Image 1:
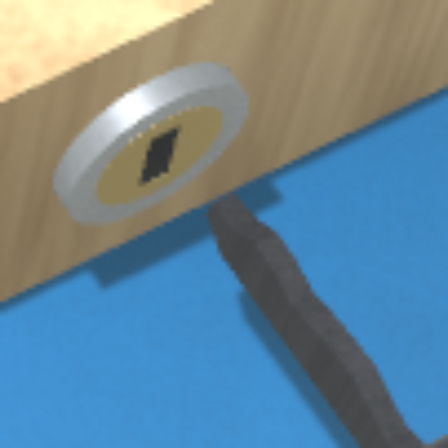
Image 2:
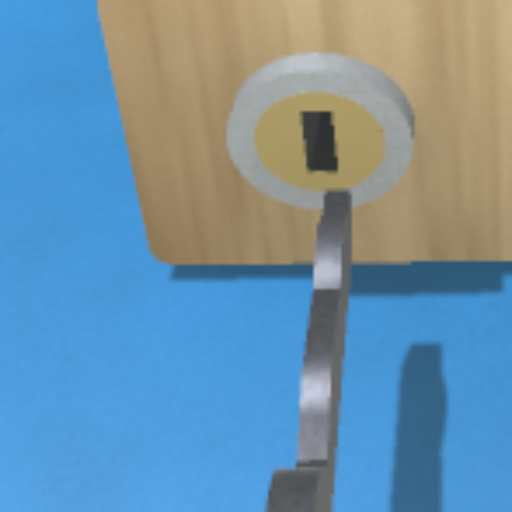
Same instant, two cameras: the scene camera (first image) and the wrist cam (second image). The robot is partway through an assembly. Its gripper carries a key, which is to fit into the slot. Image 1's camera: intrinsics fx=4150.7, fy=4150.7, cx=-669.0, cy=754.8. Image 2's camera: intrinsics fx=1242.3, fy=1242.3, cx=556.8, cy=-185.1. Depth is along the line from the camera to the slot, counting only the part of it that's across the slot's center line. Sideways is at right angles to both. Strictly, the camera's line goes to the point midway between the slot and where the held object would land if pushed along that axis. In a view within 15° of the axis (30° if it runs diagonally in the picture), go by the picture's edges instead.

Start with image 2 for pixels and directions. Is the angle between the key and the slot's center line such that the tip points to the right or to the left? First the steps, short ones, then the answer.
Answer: Tip at (338, 197)
20 mm back along its center line: (322, 383)
If it were straight, that would be at (307, 371)
The difference has a component of 16.3 px to the right
At about 11.68 px/mm, that's 16.3 / 11.68 = 1.4 mm
Its back end leans asin(1.4 / 20) = 4° that way, so its tip points to the left
Answer: left
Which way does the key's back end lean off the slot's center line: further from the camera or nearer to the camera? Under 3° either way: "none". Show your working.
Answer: If it were straight, the key would be seen about 46° from end-on
It's seen about 50° from end-on
Its back end leans 50 - 46 = 4° further from the camera, so its tip points nearer to the camera
Answer: further
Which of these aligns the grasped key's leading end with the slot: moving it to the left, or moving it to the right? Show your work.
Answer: Tip at (338, 197), slot at (319, 142)
Gap along the axis ≈ 6.5 mm
Pushed straight in, it lands at (347, 150)
Its miss has a component of 28.3 px to the right
Scale that way ≈ 9.66 px/mm
Offset = 28.3 / 9.66 = 2.9 mm
Answer: left
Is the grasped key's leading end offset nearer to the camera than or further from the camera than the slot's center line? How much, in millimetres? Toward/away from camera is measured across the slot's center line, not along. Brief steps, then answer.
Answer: Image 2: tip at (338, 197), slot at (319, 142)
Image 1: tip at (220, 203), slot at (159, 156)
Let g be the gap along the axis, d the offset away from image 2's camera, and s the offset to the right in image 2
s ≈ 2.9 mm
In image 2 it looks 4.9 mm out along the axis: 0.69 g + 0.72 d - 0.01 s = 4.9
In image 1 it looks 6.8 mm out along the axis: 0.92 g + 0.31 d + 0.23 s = 6.8
Solving: g = 6.4 mm, d = 0.7 mm
Answer: 0.7 mm further
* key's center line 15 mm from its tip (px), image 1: (313, 331)
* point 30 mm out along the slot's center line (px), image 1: (336, 407)
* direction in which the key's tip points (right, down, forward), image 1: [-0.51, -0.81, 0.28]
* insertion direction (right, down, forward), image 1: [-0.46, -0.81, 0.37]
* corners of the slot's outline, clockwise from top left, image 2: (300, 111), (332, 111), (338, 172), (308, 173)
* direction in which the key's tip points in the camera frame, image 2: [-0.07, -0.55, 0.83]
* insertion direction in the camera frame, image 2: [-0.02, -0.48, 0.88]
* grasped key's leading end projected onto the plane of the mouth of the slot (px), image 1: (182, 150)
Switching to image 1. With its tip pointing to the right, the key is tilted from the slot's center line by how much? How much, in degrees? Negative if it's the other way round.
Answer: -1
